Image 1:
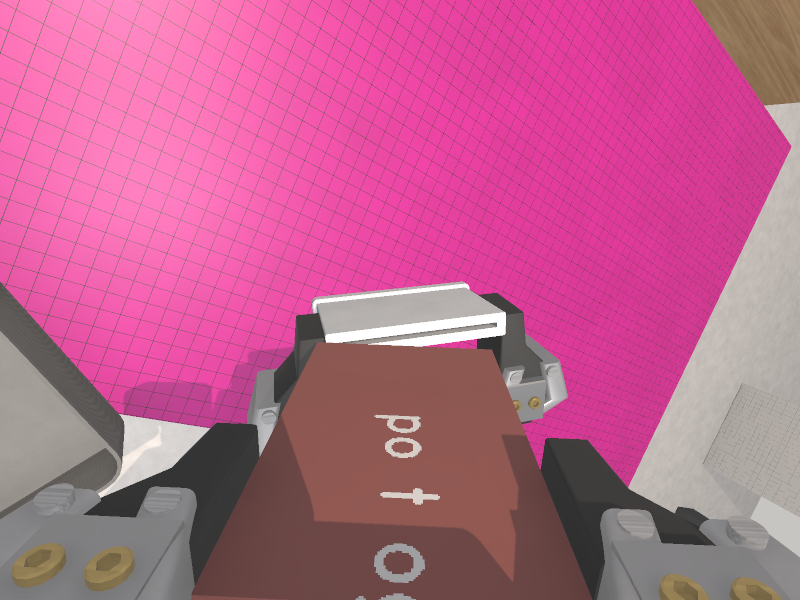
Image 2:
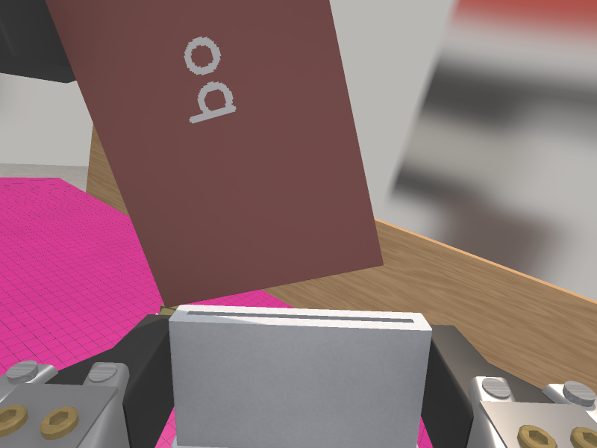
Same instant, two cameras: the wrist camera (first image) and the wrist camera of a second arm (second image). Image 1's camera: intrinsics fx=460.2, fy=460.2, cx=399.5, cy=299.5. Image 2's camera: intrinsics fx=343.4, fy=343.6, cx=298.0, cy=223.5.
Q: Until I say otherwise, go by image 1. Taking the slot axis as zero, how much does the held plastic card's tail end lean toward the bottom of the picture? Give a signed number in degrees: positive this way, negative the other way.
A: 2
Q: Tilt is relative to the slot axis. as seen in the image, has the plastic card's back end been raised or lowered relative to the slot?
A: it's been lowered.
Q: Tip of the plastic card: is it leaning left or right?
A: Right.
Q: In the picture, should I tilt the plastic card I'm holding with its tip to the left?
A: Yes
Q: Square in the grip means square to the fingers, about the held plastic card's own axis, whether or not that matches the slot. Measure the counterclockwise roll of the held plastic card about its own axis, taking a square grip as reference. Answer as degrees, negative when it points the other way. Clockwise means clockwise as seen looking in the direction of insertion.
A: 0
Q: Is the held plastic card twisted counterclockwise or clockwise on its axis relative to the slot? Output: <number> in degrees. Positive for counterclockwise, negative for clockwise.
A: -4
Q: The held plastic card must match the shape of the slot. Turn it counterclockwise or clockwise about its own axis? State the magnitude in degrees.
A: 4° counterclockwise
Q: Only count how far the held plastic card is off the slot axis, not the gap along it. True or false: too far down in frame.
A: True
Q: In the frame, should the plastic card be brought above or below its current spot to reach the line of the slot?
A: Above
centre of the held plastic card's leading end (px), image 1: (404, 346)
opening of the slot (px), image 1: (420, 334)
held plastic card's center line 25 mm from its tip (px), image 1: (402, 385)
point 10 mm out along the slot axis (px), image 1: (429, 345)
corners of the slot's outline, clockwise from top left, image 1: (338, 342), (495, 322), (495, 327), (338, 348)
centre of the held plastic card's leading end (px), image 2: (269, 287)
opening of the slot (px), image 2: (299, 316)
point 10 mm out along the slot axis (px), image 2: (301, 278)
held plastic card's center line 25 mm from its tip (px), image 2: (238, 185)
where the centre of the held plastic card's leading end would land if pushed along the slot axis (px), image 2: (269, 316)
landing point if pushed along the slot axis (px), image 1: (398, 338)
